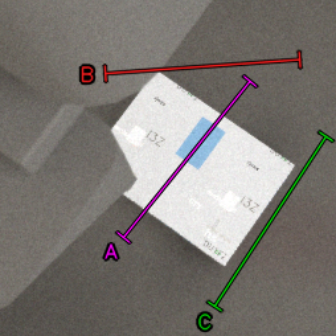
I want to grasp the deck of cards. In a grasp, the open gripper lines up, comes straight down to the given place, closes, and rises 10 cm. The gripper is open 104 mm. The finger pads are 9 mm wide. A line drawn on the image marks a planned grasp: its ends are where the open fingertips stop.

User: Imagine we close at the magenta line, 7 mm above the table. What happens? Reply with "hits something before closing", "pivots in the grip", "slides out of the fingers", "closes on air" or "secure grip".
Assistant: secure grip
